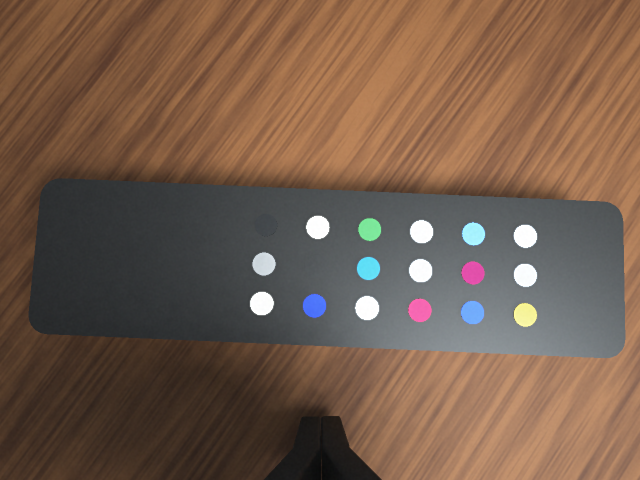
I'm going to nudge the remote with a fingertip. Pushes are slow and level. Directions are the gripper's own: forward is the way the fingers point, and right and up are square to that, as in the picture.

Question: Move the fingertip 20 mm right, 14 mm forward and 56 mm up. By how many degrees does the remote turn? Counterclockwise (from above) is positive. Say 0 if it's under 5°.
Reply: 20

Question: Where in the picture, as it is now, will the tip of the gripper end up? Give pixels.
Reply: (376, 264)

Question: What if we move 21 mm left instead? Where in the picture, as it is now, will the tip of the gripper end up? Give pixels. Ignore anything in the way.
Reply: (256, 442)
